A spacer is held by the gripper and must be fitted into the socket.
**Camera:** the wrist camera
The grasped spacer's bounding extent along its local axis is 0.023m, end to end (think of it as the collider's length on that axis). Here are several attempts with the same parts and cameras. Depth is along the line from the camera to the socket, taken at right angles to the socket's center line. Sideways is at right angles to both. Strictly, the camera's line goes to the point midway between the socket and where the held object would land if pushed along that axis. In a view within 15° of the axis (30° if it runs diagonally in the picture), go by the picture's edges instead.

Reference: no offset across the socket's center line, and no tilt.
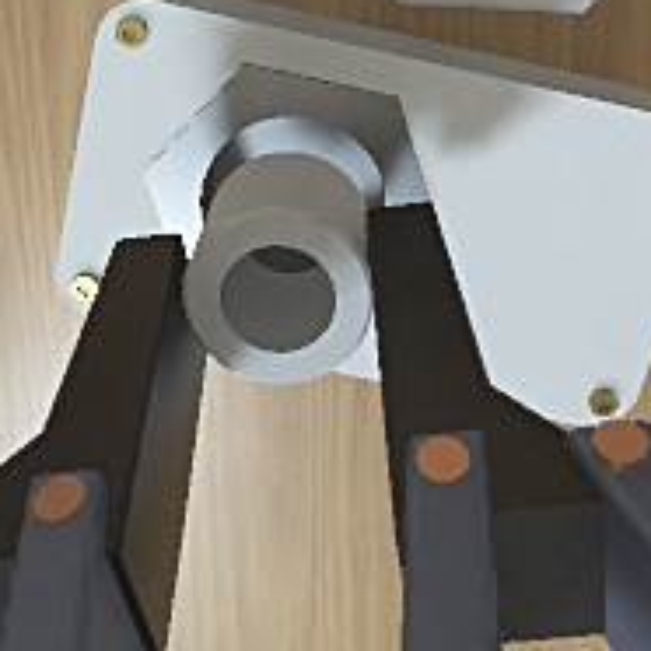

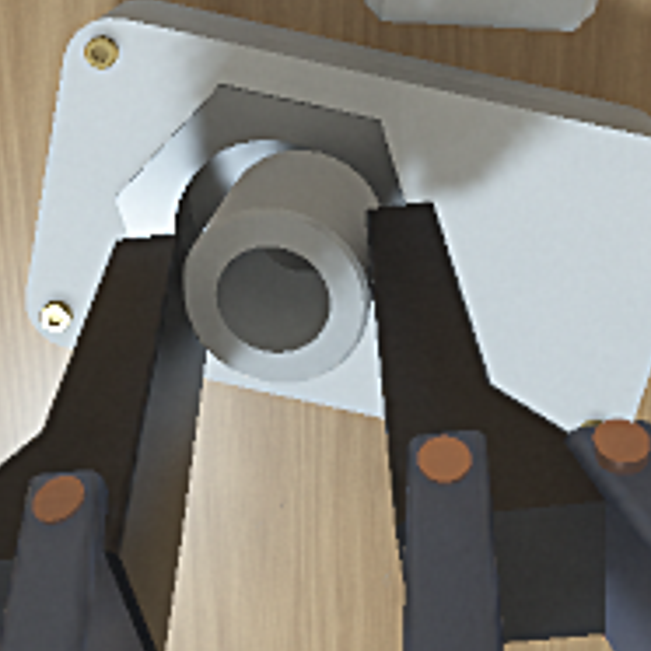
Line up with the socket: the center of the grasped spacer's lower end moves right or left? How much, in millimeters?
Left, 4.6 mm

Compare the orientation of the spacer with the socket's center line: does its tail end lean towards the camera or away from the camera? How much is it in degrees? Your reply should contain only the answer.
Away, 2 degrees

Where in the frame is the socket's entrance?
(270,233)

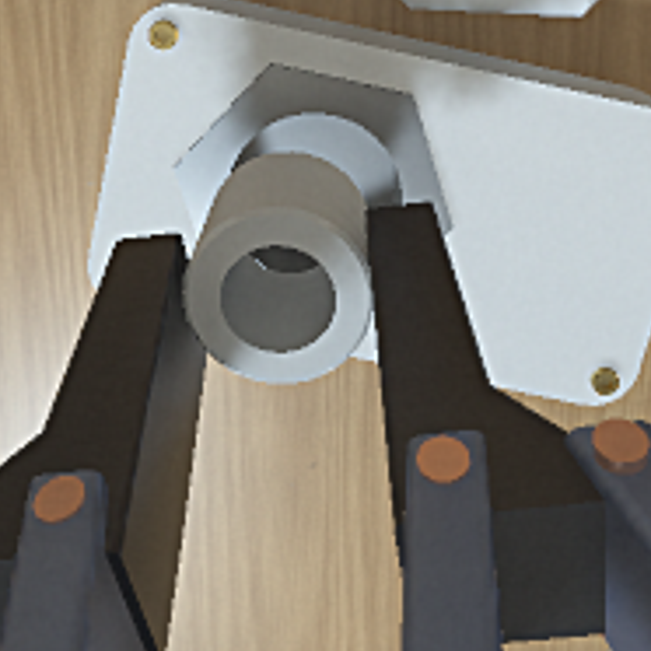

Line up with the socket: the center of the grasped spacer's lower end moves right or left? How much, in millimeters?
Right, 3.8 mm

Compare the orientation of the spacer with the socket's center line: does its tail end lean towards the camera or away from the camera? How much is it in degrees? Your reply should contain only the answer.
Away, 2 degrees

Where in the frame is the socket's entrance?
(314,198)

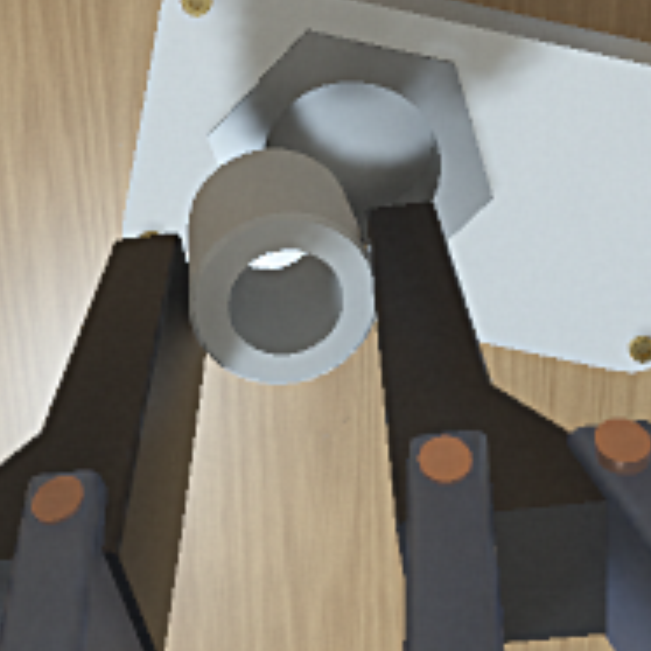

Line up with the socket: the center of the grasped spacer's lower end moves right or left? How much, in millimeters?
Right, 12.1 mm

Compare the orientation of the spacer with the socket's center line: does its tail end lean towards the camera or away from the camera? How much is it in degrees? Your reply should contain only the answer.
Towards, 1 degree

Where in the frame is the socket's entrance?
(351,167)

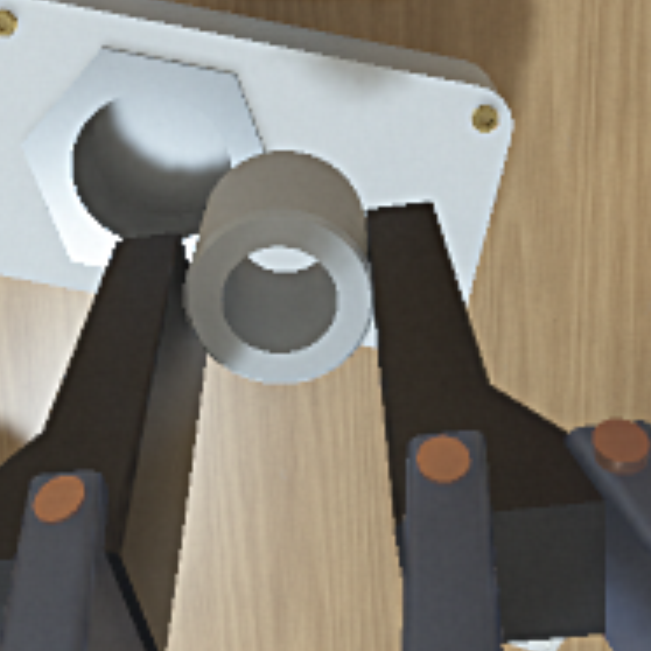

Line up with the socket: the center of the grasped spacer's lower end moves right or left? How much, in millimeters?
Left, 23.8 mm

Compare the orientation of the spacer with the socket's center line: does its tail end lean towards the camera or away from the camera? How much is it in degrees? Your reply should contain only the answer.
Towards, 1 degree

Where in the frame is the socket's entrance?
(150,170)

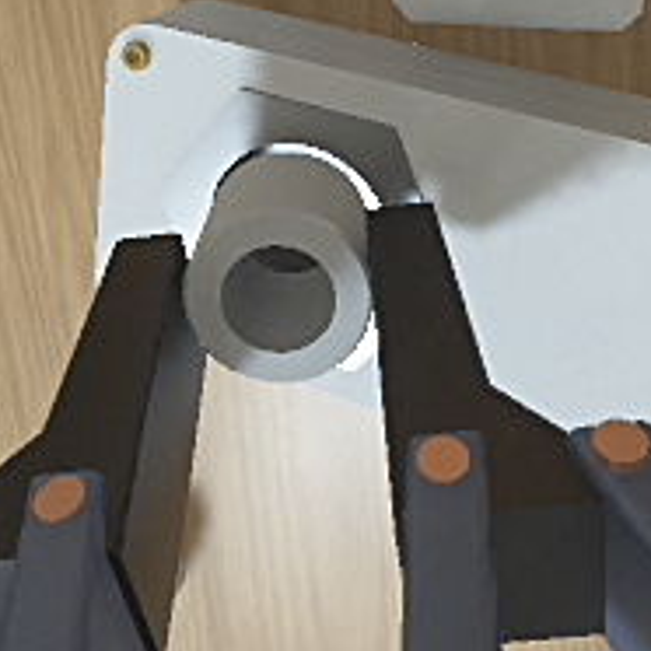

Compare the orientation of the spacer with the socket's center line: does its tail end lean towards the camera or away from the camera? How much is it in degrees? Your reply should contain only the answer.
Towards, 14 degrees

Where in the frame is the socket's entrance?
(297,233)
